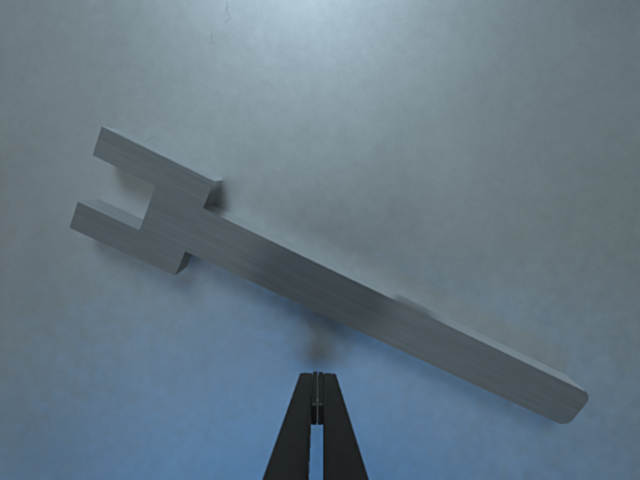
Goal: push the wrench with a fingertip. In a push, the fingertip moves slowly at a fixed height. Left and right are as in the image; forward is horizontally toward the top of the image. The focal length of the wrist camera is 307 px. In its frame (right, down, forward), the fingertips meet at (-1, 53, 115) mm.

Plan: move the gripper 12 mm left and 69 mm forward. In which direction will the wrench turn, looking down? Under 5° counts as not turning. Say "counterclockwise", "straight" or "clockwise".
clockwise

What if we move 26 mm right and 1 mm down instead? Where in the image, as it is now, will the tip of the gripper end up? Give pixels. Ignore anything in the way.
(385, 379)

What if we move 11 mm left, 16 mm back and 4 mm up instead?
(289, 424)

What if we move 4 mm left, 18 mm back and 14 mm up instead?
(306, 453)

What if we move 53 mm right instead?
(460, 381)
